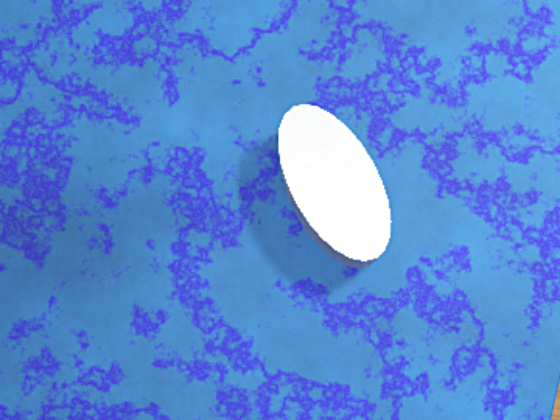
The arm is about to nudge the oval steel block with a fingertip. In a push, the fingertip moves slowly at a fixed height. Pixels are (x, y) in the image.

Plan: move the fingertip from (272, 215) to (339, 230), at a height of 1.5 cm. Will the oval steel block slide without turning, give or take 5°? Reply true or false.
false

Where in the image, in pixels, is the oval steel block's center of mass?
(333, 189)

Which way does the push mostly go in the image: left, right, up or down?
right
